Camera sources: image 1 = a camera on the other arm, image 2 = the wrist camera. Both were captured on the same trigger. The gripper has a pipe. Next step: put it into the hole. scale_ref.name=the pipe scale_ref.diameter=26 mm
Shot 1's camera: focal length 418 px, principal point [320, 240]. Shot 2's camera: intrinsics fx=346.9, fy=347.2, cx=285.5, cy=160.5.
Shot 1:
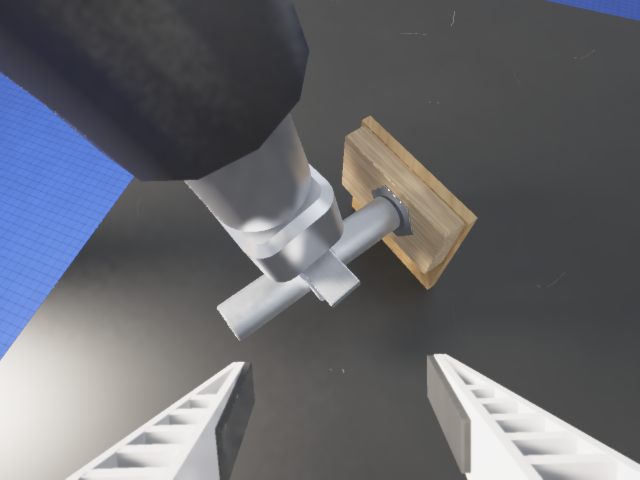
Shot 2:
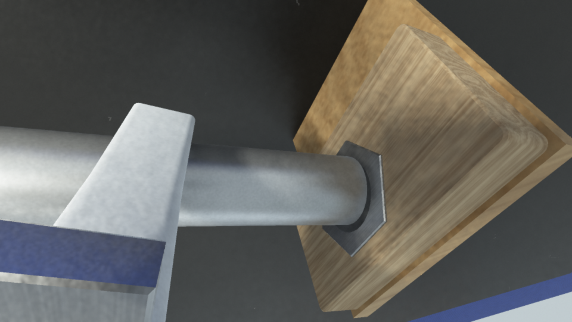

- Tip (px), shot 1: [387, 212]
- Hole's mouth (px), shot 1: [391, 212]
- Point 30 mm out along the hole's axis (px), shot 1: [358, 234]
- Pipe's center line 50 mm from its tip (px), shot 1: [332, 250]
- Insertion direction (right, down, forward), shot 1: [0.81, -0.52, 0.27]
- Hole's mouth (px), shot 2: [347, 196]
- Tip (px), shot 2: [345, 190]
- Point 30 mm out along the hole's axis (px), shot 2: [277, 190]
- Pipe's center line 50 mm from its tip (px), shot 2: [216, 185]
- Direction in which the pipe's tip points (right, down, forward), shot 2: [0.91, 0.07, 0.41]
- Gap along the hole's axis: 1.8 mm
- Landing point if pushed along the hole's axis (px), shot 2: [349, 190]
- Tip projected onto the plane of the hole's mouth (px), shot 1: [389, 211]

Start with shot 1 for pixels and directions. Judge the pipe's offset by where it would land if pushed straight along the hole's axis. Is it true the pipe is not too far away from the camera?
No

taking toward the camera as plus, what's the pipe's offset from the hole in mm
-1.6 mm

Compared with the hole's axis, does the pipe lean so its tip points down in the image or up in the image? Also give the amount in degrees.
Up, 1°

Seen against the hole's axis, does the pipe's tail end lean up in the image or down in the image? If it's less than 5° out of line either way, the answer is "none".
none

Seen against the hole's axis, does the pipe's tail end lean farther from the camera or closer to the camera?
Closer
